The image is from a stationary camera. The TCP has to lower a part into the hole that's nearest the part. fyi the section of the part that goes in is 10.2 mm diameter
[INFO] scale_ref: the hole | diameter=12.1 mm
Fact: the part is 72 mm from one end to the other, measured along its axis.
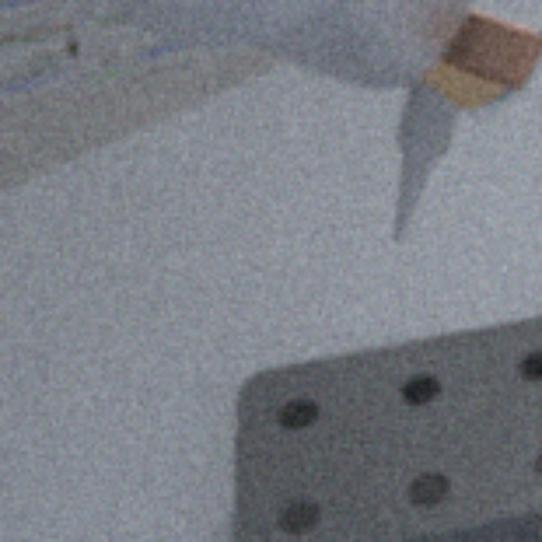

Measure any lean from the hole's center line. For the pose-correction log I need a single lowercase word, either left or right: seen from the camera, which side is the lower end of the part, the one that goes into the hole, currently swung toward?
left

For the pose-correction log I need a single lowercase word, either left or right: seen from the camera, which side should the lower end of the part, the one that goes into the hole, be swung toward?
right

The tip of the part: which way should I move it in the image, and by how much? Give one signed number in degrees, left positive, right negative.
-18.9°

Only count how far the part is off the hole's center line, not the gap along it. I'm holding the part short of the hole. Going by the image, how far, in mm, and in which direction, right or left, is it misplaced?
2.3 mm, right

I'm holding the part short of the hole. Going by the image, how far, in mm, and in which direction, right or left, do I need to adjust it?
2.3 mm, left
